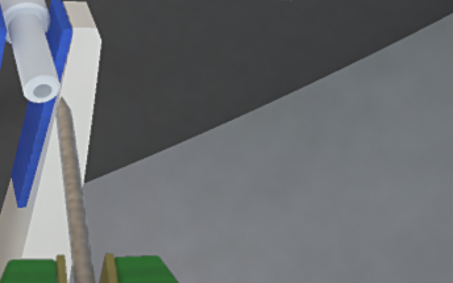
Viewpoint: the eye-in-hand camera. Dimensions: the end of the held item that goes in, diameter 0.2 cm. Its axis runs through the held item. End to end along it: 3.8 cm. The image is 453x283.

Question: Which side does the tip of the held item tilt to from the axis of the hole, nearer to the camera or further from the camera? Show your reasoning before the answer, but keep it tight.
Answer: Tip at [61, 97]
20 mm back along its center line: [77, 222]
If it were straight, that would be at [100, 232]
The difference has a component of 13.2 px nearer to the camera
At about 5.11 px/mm, that's 13.2 / 5.11 = 2.6 mm
Its rear end leans asin(2.6 / 20) = 7° that way, so its tip points further from the camera
=> further
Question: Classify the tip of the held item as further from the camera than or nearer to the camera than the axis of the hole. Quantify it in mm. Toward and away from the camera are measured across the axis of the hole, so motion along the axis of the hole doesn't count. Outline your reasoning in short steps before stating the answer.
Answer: Tip at [61, 97], hole at [42, 91]
Gap along the axis ≈ 6.8 mm
Pushed straight in, it lands at [50, 60]
Its miss has a component of 27.4 px nearer to the camera
Scale that way ≈ 5.36 px/mm
Offset = 27.4 / 5.36 = 5.1 mm
=> nearer, 5.1 mm
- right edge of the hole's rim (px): [51, 88]
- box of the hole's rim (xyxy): [33, 84, 52, 98]
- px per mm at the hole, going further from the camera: 5.1
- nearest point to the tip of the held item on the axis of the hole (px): [52, 128]
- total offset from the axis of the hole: 5.5 mm
